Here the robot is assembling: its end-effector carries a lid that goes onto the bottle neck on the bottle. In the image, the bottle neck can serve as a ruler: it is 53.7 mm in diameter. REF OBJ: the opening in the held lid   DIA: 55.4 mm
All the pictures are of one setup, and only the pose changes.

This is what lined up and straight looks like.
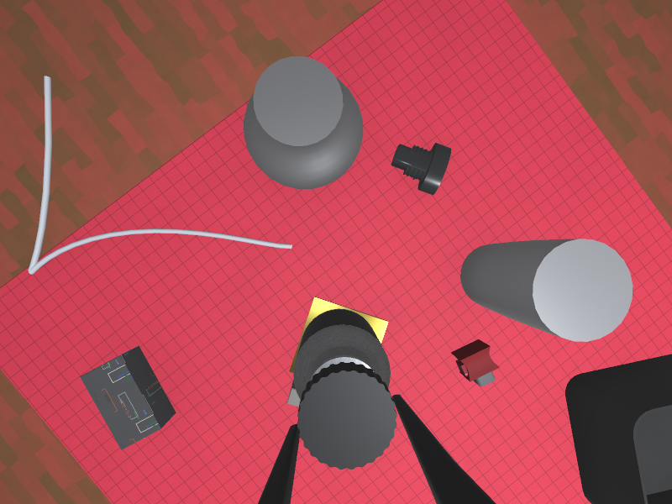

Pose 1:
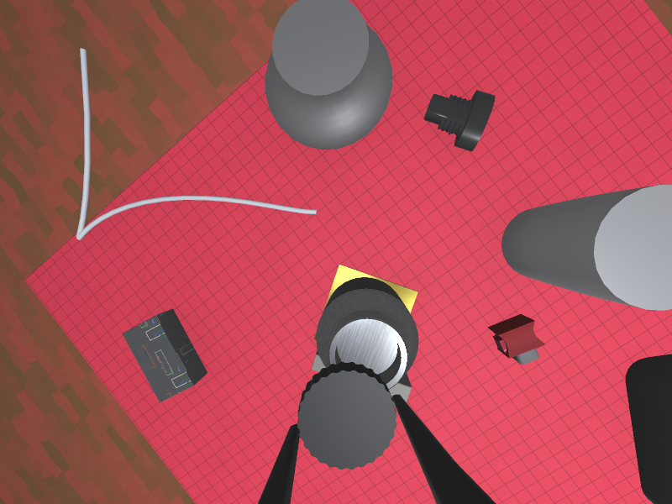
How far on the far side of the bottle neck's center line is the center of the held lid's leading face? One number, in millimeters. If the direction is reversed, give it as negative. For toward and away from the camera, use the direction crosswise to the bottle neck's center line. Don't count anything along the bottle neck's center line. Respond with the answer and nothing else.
29.5

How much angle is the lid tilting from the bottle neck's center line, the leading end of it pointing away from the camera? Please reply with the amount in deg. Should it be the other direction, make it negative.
3.0

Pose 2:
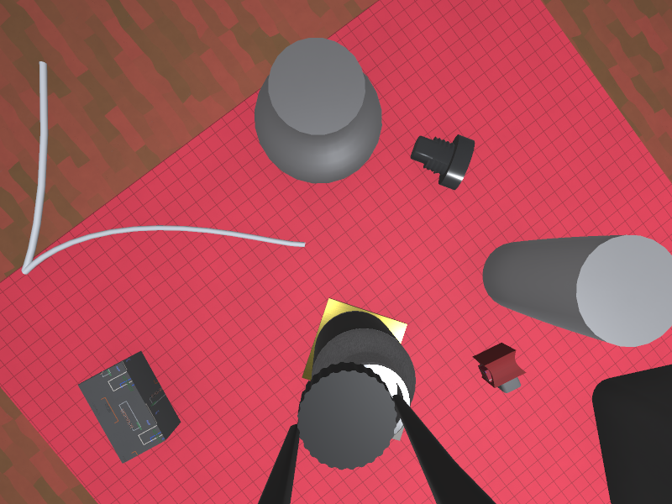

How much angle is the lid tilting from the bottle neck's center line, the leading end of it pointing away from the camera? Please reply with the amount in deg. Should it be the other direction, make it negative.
0.0

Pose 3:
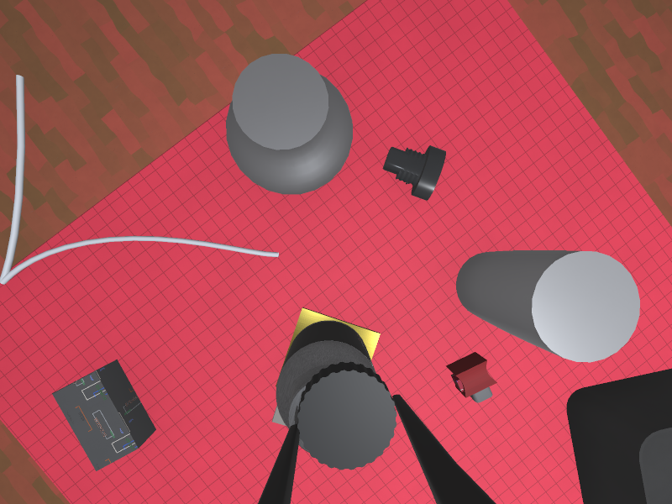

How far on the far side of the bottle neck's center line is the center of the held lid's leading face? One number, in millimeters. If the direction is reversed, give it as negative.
-7.5

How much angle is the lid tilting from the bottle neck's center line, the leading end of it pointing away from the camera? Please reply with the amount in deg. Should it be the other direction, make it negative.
0.5

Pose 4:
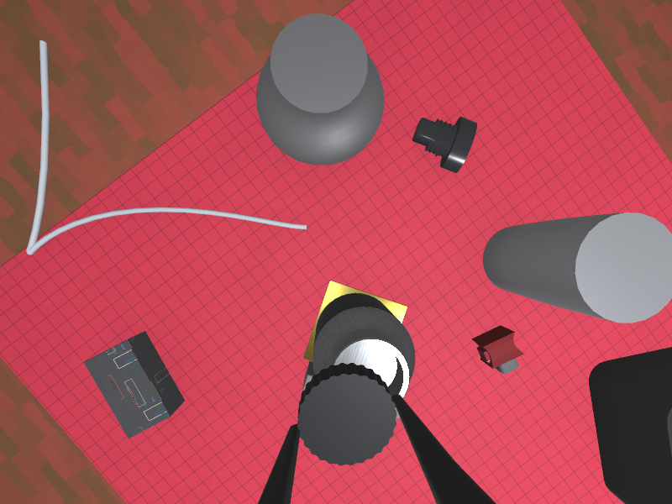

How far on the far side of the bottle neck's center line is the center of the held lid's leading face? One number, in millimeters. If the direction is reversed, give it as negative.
12.2

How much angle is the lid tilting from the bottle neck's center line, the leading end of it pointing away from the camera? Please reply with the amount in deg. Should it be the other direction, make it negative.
-4.8

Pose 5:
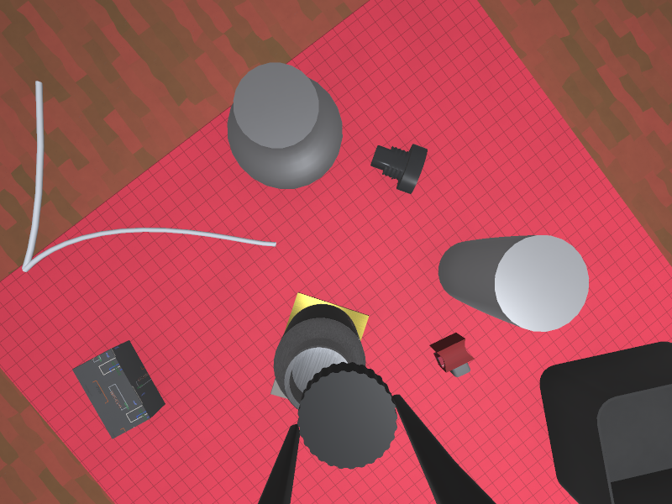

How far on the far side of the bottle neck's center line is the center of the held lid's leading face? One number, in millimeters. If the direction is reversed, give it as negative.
2.8

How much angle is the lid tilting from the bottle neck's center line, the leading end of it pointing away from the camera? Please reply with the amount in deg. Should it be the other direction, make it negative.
-0.4
